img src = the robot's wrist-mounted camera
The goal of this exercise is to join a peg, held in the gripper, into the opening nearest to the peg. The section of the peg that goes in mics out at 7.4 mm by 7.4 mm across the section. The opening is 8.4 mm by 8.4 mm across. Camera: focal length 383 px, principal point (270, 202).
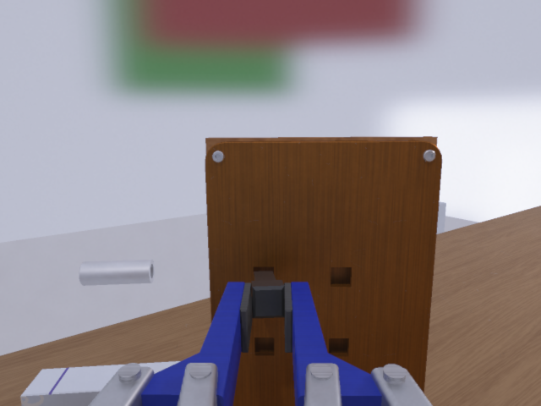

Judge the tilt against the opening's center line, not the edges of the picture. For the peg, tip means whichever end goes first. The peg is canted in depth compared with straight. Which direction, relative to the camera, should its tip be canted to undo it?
Toward the camera
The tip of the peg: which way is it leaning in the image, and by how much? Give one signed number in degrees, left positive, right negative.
5.1°
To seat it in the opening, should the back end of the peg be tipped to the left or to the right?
left
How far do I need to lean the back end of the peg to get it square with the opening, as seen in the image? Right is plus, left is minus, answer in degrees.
-5.1°
